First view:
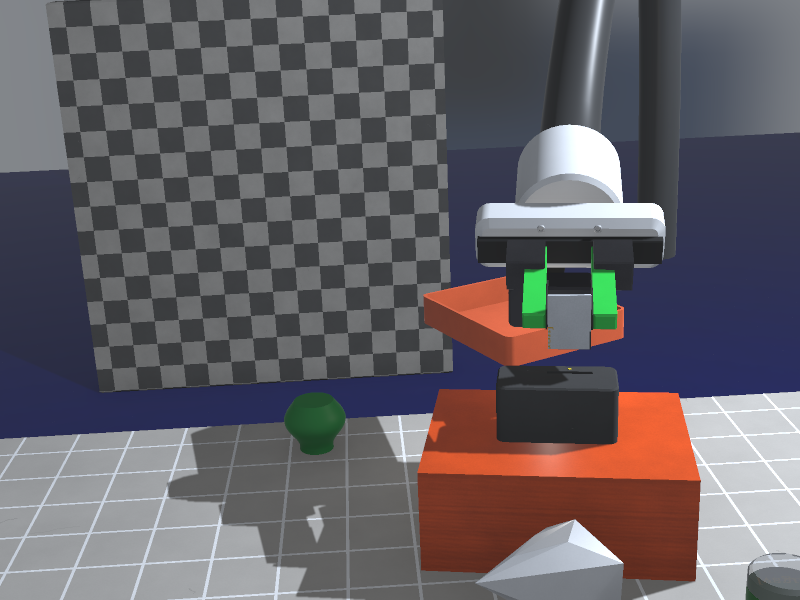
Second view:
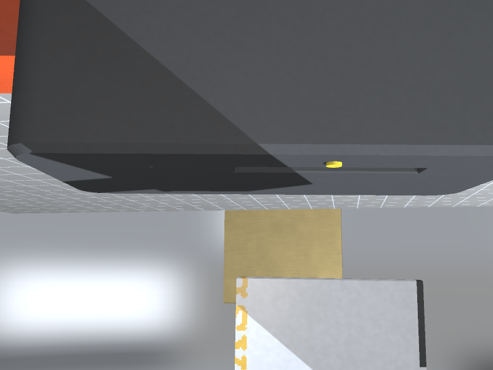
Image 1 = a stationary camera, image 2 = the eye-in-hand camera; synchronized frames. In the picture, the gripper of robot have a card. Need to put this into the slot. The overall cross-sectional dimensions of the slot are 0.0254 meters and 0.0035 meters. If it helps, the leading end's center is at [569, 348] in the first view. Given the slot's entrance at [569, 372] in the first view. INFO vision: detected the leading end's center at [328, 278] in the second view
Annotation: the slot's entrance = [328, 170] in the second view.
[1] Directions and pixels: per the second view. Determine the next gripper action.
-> It's lined up and straight, so guide it straight in.
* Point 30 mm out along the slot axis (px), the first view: [570, 322]
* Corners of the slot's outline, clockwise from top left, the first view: [547, 370], [592, 371], [592, 373], [547, 373]
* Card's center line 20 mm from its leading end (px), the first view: [569, 315]
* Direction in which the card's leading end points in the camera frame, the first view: [0.05, 0.95, 0.32]
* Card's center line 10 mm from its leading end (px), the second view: [329, 358]
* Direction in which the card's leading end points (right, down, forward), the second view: [0.02, -0.99, 0.17]
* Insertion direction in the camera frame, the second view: [0.01, -0.99, 0.17]
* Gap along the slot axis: 14.4 mm
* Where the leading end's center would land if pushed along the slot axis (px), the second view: [326, 170]
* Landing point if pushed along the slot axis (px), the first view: [569, 372]

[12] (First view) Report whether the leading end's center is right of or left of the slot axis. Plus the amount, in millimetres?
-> 0.3 mm left
